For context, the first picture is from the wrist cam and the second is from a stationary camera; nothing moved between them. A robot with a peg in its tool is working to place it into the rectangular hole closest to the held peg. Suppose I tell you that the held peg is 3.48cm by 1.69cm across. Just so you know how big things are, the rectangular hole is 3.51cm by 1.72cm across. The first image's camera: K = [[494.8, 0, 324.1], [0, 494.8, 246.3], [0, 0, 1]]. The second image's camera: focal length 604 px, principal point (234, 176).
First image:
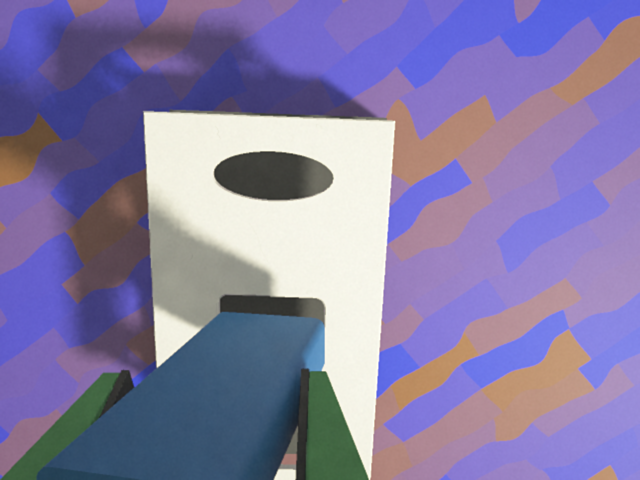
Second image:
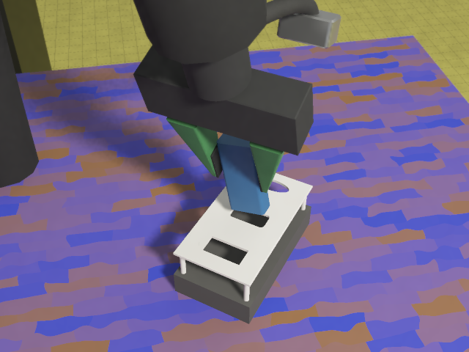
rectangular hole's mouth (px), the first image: (271, 321)
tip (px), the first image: (269, 340)
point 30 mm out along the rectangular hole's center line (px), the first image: (259, 364)
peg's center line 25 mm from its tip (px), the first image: (240, 379)
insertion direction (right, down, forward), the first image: [0.00, -0.24, 0.97]
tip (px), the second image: (250, 206)
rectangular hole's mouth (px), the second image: (249, 215)
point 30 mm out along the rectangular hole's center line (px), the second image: (250, 192)
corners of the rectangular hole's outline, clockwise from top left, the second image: (237, 203), (270, 216), (262, 228), (228, 215)
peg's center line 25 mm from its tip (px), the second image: (246, 185)
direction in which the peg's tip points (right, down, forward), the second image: [0.16, 0.79, 0.59]
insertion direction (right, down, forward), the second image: [0.00, 0.74, 0.67]
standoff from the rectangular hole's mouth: 13.2 mm
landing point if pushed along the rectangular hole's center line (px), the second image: (250, 216)
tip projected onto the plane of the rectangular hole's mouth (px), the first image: (273, 323)
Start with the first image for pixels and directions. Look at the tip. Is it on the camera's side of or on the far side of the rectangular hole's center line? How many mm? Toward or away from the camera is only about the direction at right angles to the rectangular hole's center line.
0.7 mm to the far side
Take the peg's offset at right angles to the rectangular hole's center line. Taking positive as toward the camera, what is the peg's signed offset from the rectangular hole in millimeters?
-0.7 mm
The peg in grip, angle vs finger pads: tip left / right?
right
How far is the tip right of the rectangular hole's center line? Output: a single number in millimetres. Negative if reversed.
1.1
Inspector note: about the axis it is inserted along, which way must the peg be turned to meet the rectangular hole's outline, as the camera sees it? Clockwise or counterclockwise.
clockwise
